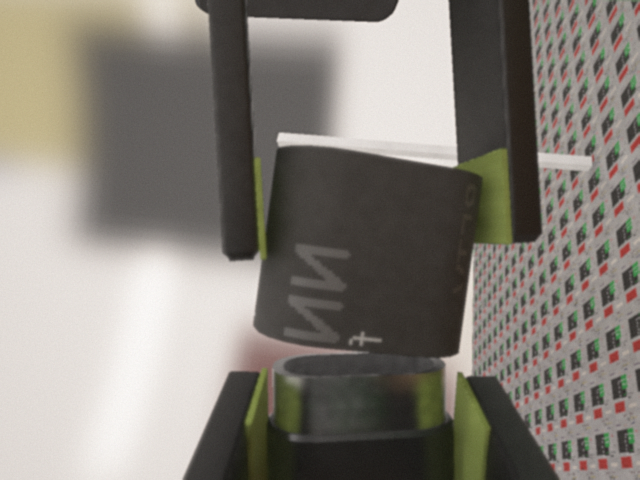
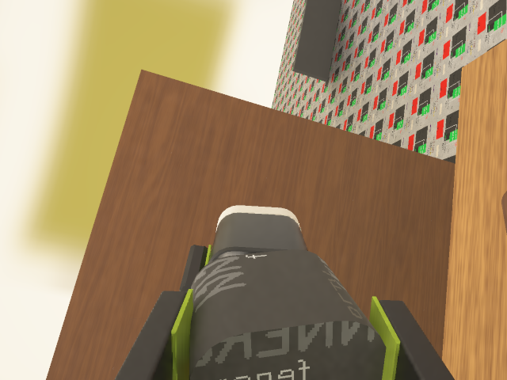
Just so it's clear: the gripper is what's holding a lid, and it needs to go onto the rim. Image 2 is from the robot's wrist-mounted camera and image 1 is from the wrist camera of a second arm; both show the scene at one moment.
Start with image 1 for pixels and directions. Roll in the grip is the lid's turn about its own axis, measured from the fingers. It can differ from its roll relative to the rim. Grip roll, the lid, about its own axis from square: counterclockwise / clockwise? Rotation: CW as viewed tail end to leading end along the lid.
counterclockwise
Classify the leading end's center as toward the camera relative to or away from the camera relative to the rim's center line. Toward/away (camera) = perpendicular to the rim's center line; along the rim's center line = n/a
away
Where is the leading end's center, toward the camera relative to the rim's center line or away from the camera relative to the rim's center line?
away
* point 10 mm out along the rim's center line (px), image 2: [263, 315]
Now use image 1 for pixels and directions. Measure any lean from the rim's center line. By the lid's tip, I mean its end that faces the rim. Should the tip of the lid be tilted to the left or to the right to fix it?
The tip should be tilted to the right.
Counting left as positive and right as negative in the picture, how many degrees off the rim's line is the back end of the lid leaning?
-8°
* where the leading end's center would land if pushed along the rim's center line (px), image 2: [262, 284]
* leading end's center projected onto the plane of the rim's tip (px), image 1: [356, 359]
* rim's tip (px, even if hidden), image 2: [261, 292]
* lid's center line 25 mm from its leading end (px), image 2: [287, 366]
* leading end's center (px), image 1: [356, 336]
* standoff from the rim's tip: 4 mm
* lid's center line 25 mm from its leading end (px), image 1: [376, 185]
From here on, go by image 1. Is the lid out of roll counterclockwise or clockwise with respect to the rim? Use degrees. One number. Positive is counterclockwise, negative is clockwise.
6
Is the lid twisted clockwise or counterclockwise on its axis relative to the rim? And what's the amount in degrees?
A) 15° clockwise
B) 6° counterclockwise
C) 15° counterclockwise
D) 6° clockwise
B
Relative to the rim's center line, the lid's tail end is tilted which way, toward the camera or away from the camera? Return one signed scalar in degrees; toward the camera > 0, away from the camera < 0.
-1
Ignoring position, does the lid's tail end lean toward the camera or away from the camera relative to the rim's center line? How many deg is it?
away, 1°
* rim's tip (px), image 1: [358, 363]
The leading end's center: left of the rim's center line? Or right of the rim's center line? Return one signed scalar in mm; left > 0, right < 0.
0
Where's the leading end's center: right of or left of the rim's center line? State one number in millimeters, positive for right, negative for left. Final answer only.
0
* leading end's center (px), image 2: [262, 291]
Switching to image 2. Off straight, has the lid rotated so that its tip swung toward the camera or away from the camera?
Toward the camera
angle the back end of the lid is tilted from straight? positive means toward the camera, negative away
-2°
